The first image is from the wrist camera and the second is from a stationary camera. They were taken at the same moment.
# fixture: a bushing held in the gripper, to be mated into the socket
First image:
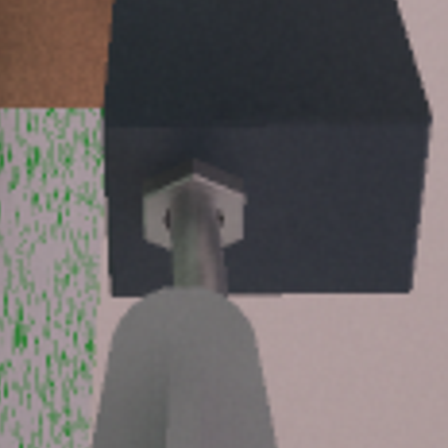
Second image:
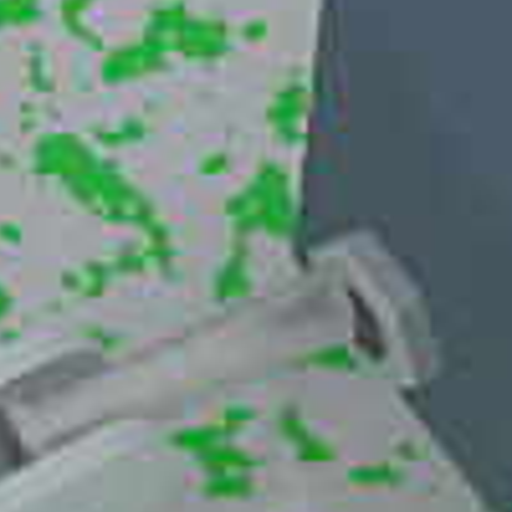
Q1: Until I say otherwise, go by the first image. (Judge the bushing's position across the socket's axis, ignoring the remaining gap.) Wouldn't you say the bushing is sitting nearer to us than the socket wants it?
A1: Yes
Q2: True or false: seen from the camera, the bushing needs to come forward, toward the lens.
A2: False
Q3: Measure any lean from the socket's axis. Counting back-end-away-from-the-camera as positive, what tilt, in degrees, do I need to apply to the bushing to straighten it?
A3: 5 degrees
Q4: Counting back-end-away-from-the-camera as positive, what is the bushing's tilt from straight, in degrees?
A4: -5 degrees
